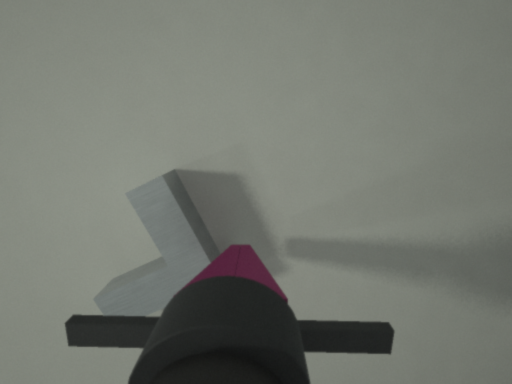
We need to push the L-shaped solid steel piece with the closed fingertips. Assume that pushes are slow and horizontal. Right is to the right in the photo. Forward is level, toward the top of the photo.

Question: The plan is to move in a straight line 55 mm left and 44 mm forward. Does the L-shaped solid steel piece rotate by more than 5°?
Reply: Yes.

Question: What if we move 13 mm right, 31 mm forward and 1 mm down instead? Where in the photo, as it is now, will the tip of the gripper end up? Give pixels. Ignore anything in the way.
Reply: [260, 207]

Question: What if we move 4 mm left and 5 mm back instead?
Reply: [234, 261]

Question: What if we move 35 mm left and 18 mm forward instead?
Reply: [184, 227]

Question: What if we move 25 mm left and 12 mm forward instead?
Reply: [201, 237]

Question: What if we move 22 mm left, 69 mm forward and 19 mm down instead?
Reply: [208, 144]

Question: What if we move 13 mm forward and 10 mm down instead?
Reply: [241, 229]
